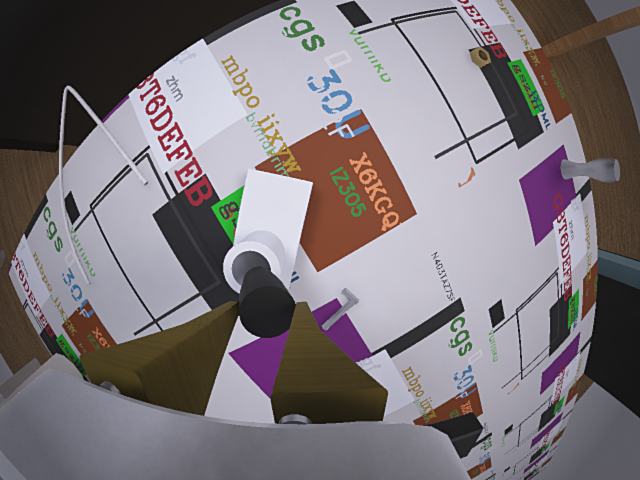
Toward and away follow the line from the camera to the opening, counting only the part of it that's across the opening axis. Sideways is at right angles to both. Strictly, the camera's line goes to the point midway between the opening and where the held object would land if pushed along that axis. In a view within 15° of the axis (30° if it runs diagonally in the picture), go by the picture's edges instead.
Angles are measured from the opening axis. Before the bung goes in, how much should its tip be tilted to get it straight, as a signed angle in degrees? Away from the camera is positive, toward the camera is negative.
-8°
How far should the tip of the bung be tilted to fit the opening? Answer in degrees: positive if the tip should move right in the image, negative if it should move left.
+12°
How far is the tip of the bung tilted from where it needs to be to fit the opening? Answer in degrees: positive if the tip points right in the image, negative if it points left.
-12°
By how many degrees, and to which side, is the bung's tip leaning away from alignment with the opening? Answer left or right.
12 degrees, left
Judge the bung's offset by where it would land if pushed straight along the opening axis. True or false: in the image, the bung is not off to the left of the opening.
True
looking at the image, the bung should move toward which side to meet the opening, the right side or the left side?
the left side
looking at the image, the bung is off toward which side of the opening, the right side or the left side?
the right side
